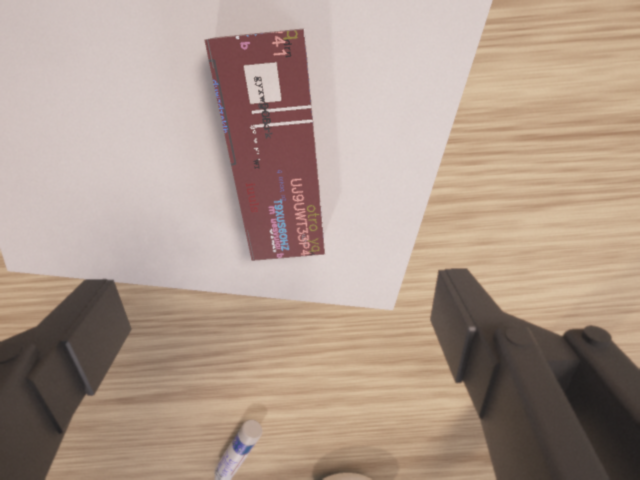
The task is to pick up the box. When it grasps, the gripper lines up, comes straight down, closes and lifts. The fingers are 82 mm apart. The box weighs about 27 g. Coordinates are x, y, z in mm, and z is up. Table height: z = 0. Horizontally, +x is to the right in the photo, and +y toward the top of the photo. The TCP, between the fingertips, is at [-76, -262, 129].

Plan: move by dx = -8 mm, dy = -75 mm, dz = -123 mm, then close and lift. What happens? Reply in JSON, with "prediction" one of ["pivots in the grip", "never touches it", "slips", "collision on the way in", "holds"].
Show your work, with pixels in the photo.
Open fingertips: [223, 270] and [350, 266]
Their height above the table: 6 mm
Way in: clear.
Between the pads: nothing. They close 9 mm to the side of it.
Answer: {"prediction": "never touches it"}

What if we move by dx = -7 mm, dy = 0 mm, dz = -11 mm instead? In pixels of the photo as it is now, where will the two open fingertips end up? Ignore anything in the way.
[116, 280] and [400, 272]

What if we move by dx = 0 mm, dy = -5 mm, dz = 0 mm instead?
[129, 319] and [430, 310]
